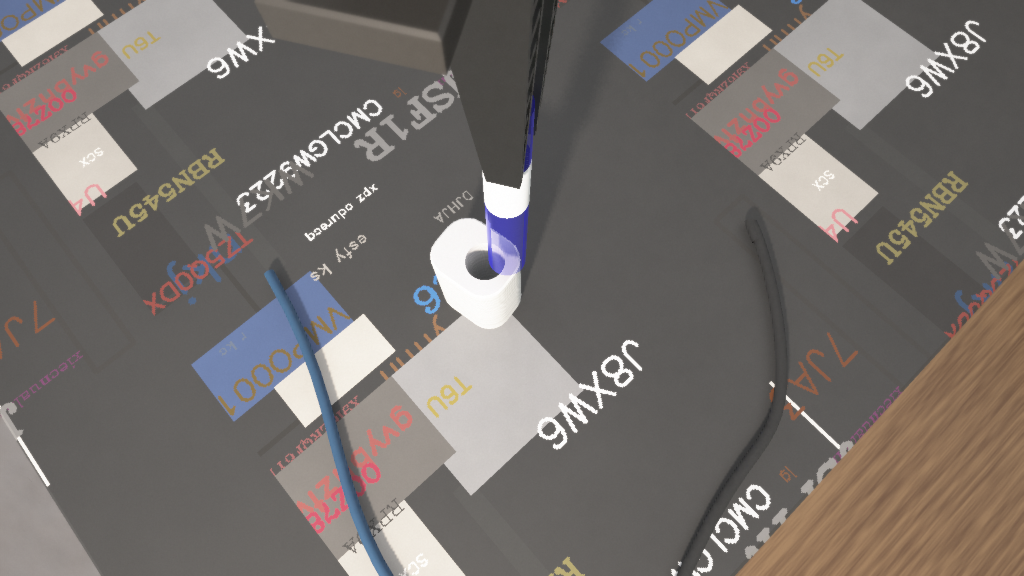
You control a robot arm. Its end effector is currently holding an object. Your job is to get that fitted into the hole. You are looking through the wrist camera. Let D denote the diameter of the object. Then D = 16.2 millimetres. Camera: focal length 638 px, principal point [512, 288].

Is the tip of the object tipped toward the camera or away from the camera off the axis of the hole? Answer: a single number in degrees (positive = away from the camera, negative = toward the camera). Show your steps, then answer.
Tip at [507, 259]
50 mm back along its center line: [506, 202]
If it were straight, that would be at [503, 208]
The difference has a component of 5.5 px away from the camera
At about 2.49 px/mm, that's 5.5 / 2.49 = 2.2 mm
Its top leans asin(2.2 / 50) = 3° that way, so its tip points toward the camera
=> -3
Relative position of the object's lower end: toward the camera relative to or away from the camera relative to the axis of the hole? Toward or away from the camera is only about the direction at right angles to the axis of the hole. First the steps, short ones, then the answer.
Tip at [507, 259], hole at [485, 261]
Gap along the axis ≈ 5.2 mm
Pushed straight in, it lands at [507, 263]
Its miss has a component of 5.1 px toward the camera
Scale that way ≈ 2.1 px/mm
Offset = 5.1 / 2.1 = 2.4 mm
=> toward
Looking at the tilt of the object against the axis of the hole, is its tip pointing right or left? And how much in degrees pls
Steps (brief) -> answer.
Tip at [507, 259]
50 mm back along its center line: [506, 202]
If it were straight, that would be at [503, 208]
The difference has a component of 4.5 px right
At about 2.76 px/mm, that's 4.5 / 2.76 = 1.6 mm
Its top leans asin(1.6 / 50) = 2° that way, so its tip points left
=> left, 2°
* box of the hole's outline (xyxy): [464, 242, 505, 280]
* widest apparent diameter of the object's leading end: 33 px
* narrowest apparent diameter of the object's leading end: 30 px
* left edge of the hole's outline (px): [465, 263]
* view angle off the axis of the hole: 22°
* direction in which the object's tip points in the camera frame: [-0.01, 0.37, 0.93]
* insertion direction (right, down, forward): [0.02, 0.33, 0.94]
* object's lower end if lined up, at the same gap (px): [484, 256]
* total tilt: 3°
